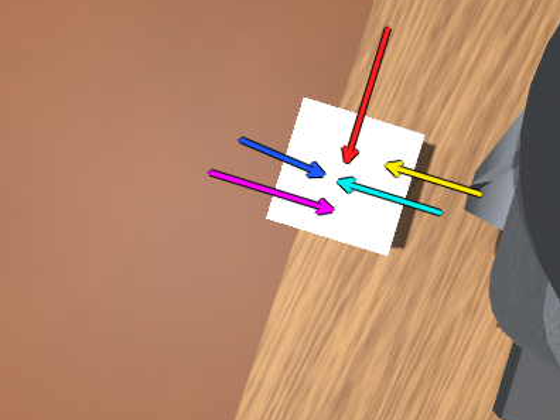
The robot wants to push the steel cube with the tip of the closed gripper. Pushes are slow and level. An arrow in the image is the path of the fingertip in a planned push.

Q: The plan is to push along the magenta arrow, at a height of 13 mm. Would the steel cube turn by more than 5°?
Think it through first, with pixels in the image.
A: The push goes from (210, 172) to (330, 209).
In the image, it goes mostly right.
The center of mass is at (342, 180).
The push's line passes below the center of mass.
Pushing right, below the center of mass, turns it counterclockwise.
Answer: Yes
